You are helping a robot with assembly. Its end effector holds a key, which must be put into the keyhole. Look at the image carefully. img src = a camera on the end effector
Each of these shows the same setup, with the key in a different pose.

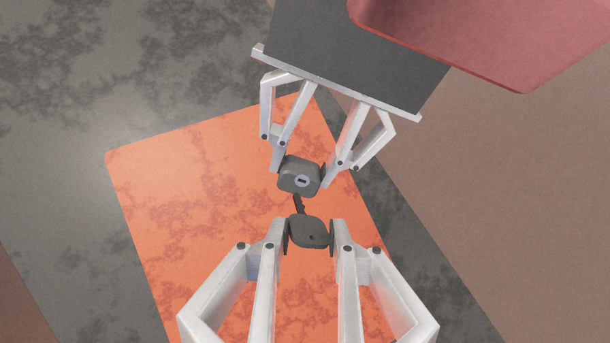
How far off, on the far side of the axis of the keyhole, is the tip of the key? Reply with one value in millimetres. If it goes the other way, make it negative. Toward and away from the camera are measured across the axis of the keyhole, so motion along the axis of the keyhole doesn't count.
1
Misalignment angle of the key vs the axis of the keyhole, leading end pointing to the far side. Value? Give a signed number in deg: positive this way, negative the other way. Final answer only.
3
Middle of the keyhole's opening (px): (302, 180)

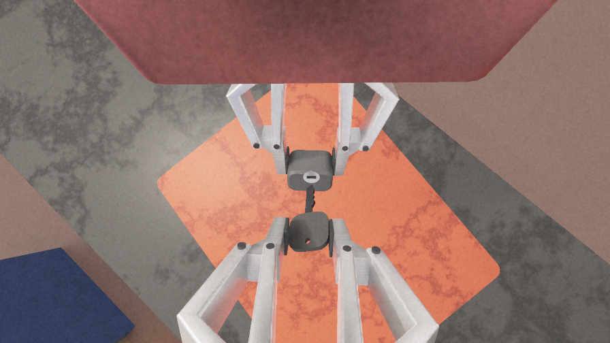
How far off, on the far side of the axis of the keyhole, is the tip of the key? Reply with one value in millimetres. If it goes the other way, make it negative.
4
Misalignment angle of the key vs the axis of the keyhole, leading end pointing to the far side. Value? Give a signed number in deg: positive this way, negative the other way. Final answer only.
0
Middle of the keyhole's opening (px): (311, 177)

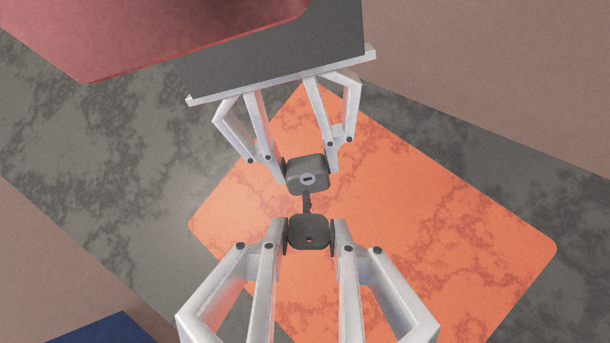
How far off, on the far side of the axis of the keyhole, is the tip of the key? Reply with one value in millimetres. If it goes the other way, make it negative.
3
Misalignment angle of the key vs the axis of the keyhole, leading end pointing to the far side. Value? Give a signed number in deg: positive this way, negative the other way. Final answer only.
0
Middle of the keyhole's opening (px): (307, 179)
